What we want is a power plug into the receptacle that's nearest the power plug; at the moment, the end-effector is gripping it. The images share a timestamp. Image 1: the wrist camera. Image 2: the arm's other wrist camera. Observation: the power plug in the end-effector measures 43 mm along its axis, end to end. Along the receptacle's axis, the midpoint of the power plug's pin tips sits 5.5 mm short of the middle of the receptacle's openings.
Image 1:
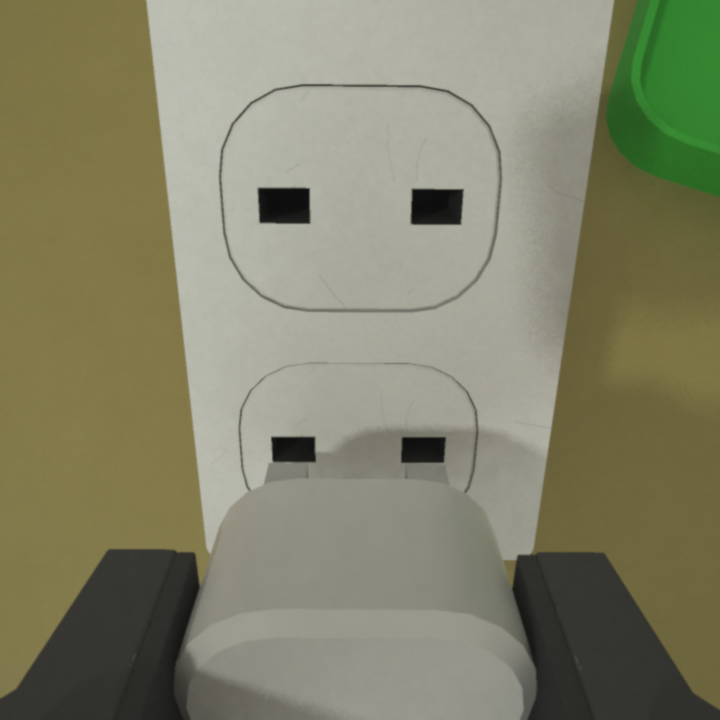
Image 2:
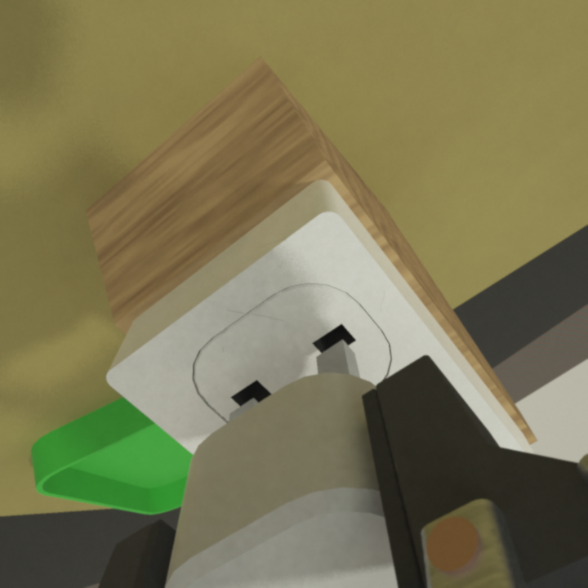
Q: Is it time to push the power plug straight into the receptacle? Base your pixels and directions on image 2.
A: Not yet. Shift the power plug 1 mm to the far side. Then push it straight in.
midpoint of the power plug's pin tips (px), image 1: (356,472)
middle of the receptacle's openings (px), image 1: (358,449)
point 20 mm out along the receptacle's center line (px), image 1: (359,524)
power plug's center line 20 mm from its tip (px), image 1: (356,556)
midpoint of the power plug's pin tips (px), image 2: (290,382)
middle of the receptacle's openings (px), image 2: (291,369)
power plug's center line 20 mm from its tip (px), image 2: (292,457)
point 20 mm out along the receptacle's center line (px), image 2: (293,437)
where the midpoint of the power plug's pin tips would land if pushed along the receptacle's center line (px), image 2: (290,366)
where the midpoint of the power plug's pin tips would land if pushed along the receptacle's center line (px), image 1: (356,454)
